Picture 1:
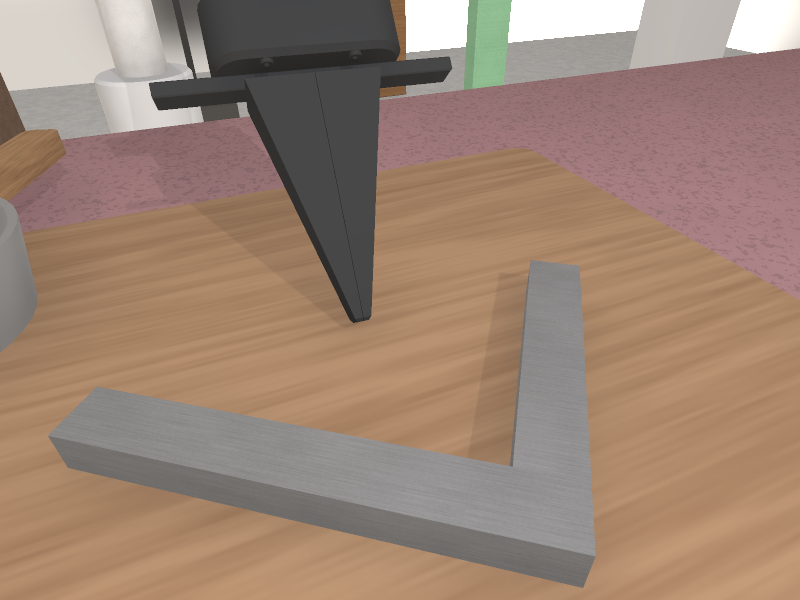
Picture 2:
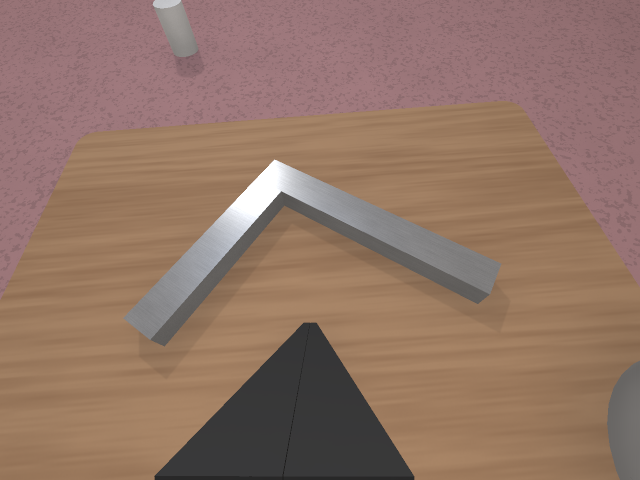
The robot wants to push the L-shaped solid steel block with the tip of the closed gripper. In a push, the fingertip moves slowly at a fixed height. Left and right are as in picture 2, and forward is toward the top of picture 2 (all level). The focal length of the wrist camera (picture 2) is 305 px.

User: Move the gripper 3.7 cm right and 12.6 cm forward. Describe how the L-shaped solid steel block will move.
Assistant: It slides, and turns counterclockwise by about 30° (seen from above).

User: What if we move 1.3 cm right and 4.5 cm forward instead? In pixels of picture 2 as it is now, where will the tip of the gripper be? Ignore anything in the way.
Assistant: (333, 257)
